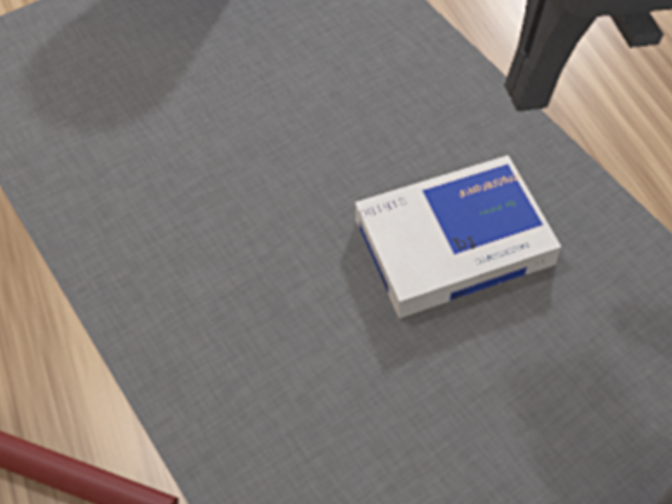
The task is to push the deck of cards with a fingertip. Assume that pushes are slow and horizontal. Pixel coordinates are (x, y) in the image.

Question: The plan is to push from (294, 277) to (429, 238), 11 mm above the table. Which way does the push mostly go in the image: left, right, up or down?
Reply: right

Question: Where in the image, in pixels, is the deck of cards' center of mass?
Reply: (455, 233)

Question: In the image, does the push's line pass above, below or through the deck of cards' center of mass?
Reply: Through it

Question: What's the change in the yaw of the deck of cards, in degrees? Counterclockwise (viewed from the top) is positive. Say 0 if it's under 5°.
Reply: 0
